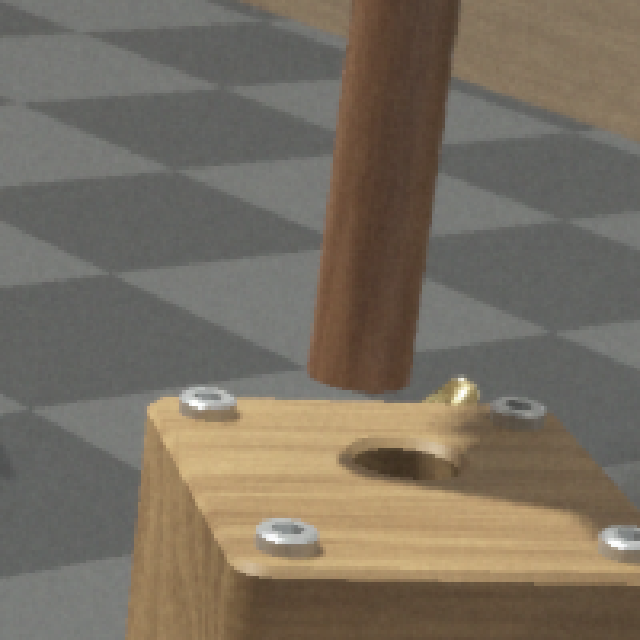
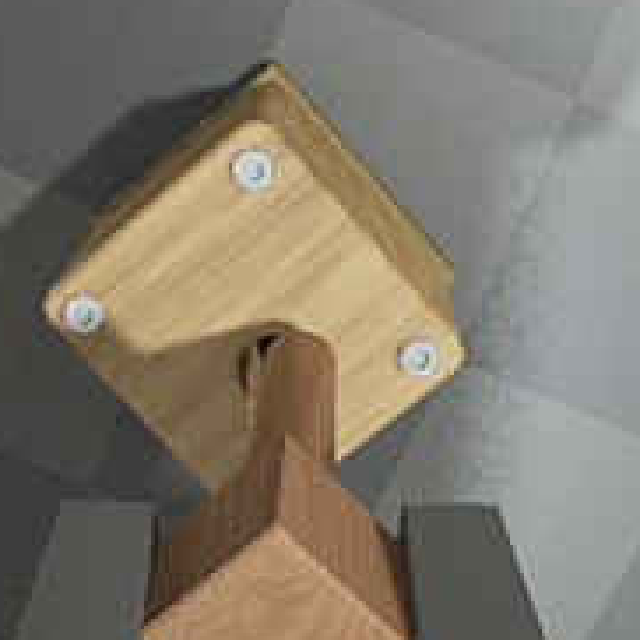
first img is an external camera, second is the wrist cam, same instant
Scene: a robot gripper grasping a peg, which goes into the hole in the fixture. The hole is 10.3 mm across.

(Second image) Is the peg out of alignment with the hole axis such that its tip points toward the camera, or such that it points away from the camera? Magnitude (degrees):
0°
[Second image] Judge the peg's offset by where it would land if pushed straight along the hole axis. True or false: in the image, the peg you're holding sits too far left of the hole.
False
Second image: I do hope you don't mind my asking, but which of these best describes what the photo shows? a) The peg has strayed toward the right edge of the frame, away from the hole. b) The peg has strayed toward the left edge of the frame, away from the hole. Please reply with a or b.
a
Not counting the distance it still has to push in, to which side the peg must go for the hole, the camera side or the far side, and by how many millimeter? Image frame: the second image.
To the far side, 4.8 mm.
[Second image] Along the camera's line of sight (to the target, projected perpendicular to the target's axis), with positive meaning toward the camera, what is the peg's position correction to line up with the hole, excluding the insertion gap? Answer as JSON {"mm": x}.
{"mm": -4.8}
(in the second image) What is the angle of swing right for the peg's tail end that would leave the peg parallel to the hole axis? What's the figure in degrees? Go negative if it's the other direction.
0
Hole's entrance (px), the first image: x=407, y=457
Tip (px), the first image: x=358, y=375
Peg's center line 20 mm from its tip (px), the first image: x=384, y=170
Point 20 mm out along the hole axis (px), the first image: x=434, y=257
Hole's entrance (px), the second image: x=272, y=372
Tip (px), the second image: x=300, y=365
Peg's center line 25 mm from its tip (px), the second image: x=292, y=442
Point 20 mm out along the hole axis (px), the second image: x=263, y=429
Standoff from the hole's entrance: 8.2 mm
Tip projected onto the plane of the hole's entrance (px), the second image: x=302, y=344
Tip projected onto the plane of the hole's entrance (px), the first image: x=348, y=457
